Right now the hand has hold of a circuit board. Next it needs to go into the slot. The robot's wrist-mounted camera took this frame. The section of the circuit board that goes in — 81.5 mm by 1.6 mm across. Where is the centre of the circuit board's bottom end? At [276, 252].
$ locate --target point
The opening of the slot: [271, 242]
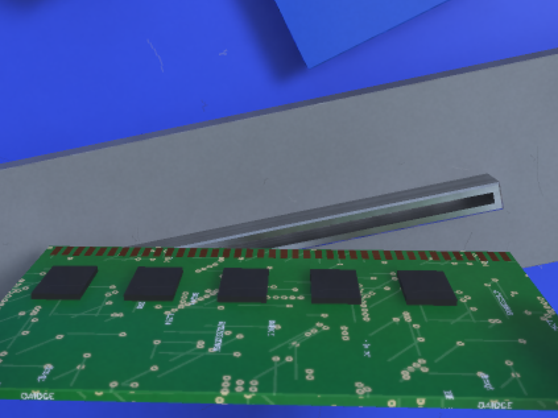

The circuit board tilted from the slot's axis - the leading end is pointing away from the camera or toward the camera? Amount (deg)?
4 deg toward
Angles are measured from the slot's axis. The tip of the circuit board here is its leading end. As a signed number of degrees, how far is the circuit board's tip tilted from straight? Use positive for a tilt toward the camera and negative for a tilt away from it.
+4°
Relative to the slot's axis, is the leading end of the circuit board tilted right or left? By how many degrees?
2 deg right
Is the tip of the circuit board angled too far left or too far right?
Too far right
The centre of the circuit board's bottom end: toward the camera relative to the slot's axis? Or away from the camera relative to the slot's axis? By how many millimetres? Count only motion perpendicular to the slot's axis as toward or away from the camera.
0.8 mm away
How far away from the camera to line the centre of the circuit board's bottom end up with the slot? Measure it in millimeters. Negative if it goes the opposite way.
-0.8
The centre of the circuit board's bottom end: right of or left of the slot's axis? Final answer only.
right
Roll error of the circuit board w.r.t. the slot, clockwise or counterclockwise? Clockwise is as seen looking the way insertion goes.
clockwise
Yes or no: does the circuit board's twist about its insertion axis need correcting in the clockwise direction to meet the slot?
No
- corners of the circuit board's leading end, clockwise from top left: [59, 245], [498, 251], [497, 259], [60, 253]
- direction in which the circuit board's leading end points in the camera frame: [0.03, -0.23, 0.97]
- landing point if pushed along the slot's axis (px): [276, 246]
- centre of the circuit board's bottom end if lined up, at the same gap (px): [271, 248]
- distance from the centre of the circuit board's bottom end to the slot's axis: 1.2 mm
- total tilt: 5 deg
